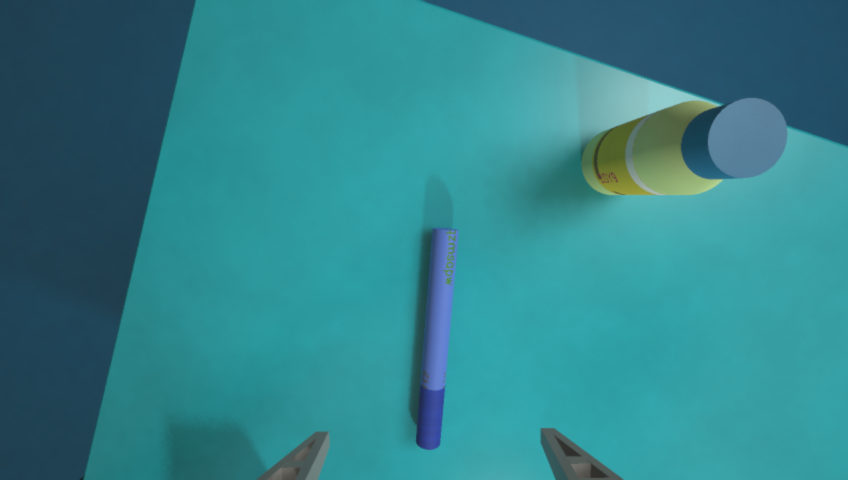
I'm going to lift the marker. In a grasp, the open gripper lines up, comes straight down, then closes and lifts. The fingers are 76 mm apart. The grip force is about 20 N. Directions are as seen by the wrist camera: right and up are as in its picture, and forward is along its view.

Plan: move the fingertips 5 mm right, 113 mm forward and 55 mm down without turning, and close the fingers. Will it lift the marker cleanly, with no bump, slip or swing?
Yes

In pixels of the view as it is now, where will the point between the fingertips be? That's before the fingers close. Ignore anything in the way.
(437, 430)

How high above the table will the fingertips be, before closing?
5 mm

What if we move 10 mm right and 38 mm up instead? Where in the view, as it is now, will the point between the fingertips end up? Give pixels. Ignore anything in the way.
(461, 330)

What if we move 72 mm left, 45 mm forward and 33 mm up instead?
(282, 318)

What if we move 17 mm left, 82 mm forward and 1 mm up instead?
(401, 361)

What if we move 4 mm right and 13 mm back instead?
(446, 457)

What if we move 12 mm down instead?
(434, 470)

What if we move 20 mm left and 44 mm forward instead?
(389, 388)
